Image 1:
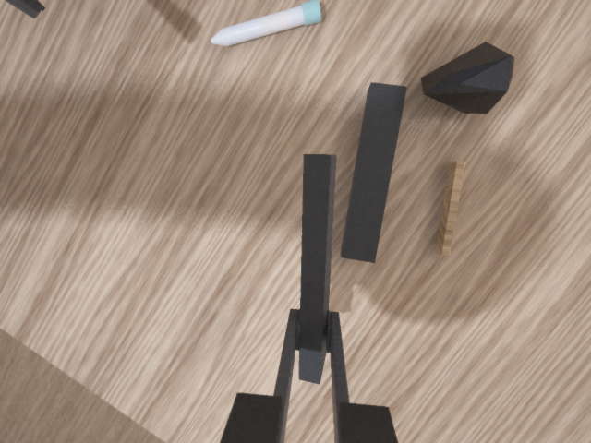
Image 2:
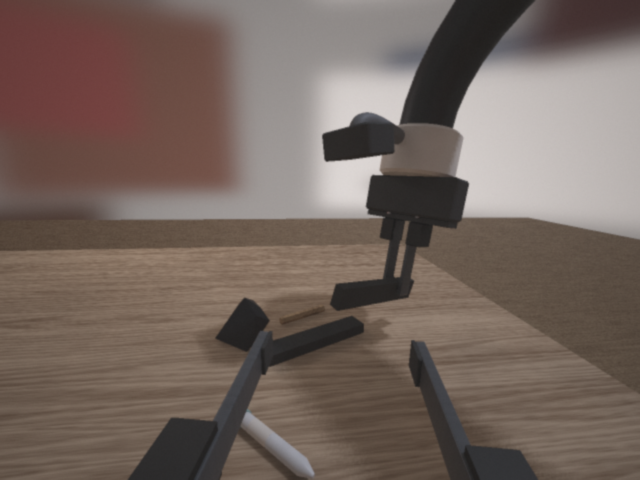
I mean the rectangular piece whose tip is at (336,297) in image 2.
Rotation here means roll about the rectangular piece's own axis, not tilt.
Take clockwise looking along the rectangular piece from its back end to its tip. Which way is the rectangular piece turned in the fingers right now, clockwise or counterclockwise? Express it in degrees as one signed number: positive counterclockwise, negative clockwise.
9

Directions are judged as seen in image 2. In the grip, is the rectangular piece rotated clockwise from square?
Yes

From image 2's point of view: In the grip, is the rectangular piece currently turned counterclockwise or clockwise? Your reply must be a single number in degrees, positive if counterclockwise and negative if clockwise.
-9

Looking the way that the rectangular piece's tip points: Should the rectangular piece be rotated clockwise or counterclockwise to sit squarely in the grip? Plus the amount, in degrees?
Clockwise, 9°
